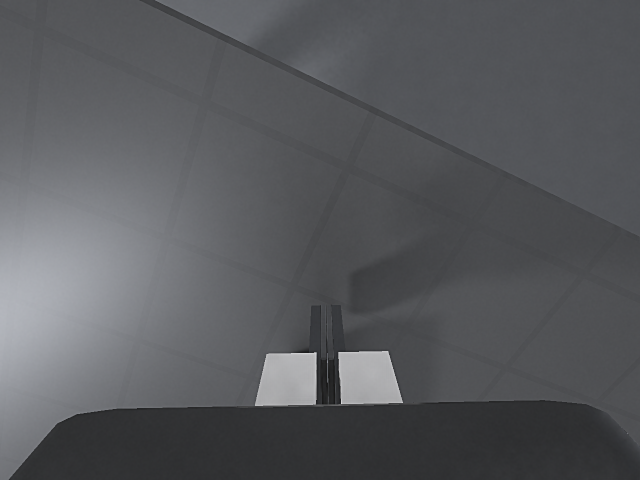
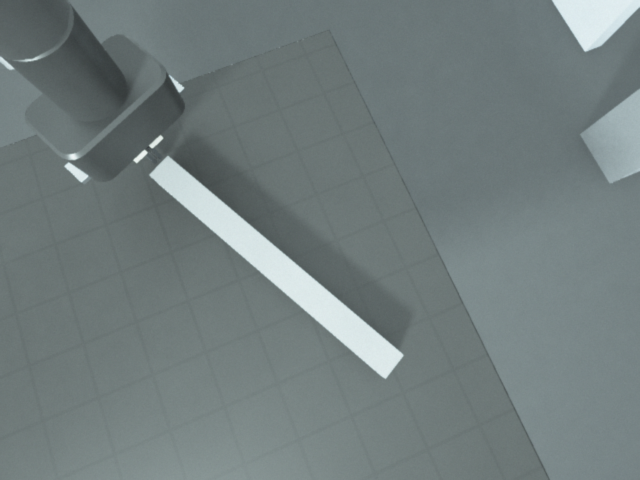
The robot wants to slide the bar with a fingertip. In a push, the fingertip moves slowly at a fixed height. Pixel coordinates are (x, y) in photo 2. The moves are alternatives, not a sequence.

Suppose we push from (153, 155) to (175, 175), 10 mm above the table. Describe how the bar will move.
It slides along with almost no turn.

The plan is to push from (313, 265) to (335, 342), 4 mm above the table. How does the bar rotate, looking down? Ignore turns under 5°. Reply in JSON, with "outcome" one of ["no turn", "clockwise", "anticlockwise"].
{"outcome": "clockwise"}

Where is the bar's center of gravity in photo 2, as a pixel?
(271, 263)

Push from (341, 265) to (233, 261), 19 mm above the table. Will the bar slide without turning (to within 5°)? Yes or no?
Yes

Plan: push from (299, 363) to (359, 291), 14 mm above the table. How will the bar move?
It slides, and turns counterclockwise by about 20° (seen from above).

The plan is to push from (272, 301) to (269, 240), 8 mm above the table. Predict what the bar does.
It slides along with almost no turn.
